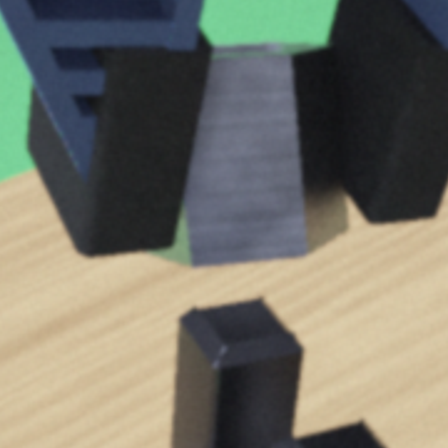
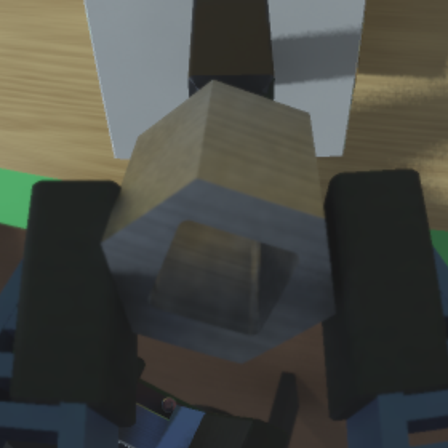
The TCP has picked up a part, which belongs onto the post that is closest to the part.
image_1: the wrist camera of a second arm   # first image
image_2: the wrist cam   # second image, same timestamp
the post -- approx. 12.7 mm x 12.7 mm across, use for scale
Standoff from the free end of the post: 11.1 mm
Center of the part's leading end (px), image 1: (244, 241)
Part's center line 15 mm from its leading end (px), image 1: (232, 122)
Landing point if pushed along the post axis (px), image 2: (230, 108)
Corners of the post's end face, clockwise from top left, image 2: (194, 90), (267, 89), (266, 138), (198, 139)
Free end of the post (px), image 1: (242, 320)
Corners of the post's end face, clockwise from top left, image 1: (188, 305), (262, 293), (297, 334), (220, 349)
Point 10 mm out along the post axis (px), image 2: (232, 167)
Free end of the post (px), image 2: (231, 115)
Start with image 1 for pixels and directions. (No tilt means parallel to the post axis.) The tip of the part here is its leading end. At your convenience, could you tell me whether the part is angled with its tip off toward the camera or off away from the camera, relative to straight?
Toward
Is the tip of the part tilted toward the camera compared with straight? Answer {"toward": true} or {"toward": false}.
{"toward": true}
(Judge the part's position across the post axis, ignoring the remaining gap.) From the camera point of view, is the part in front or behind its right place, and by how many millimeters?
Behind, 1.2 mm
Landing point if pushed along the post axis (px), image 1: (237, 315)
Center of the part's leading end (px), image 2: (231, 167)
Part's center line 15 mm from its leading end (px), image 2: (225, 233)
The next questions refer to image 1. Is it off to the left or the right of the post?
left
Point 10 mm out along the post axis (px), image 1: (249, 254)
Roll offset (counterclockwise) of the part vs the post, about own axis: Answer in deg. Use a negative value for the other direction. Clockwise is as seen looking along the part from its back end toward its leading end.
-20
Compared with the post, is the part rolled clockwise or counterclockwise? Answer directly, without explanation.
Clockwise
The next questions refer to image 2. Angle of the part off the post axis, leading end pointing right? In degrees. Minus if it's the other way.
3
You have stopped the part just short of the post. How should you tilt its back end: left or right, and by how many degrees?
Right, 3°
